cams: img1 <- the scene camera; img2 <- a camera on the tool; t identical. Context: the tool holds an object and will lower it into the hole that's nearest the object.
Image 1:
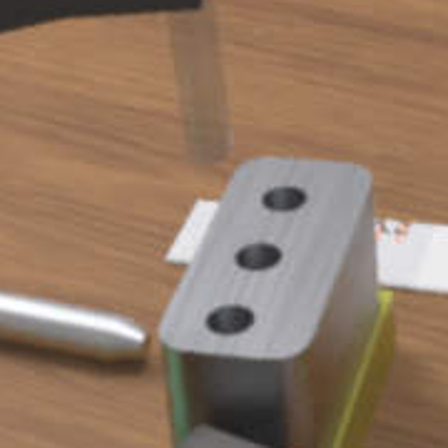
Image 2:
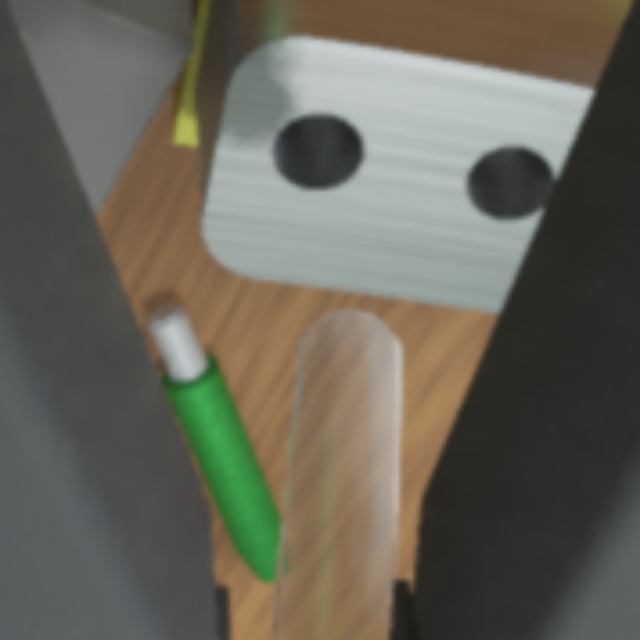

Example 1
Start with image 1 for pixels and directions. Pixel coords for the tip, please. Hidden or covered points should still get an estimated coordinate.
[209, 152]
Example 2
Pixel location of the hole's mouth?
[230, 319]
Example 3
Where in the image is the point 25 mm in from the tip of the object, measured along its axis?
[195, 39]
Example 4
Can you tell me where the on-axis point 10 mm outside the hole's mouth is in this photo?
[225, 275]
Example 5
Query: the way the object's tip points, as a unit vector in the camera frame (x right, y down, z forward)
[0.07, 0.83, 0.56]
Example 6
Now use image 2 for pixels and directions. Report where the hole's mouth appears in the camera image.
[318, 152]
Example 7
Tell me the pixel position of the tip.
[350, 348]
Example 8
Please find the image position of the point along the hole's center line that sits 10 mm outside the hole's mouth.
[327, 199]
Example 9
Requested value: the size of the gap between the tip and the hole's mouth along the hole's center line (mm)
36.8 mm
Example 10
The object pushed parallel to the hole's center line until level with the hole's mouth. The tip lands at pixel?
[314, 146]
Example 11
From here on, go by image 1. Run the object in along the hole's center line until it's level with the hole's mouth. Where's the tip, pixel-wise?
[226, 321]
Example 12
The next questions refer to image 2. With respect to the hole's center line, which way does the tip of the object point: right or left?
right
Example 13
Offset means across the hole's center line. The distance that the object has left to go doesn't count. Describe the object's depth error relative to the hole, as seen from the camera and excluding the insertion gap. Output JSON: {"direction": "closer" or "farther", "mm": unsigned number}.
{"direction": "closer", "mm": 0.7}
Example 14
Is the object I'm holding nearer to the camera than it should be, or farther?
It's nearer than it should be.
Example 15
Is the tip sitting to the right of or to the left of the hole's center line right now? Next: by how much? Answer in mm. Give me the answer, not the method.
left, 0.3 mm
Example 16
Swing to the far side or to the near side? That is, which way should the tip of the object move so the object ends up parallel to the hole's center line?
near side
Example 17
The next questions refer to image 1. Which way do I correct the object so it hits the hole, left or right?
right
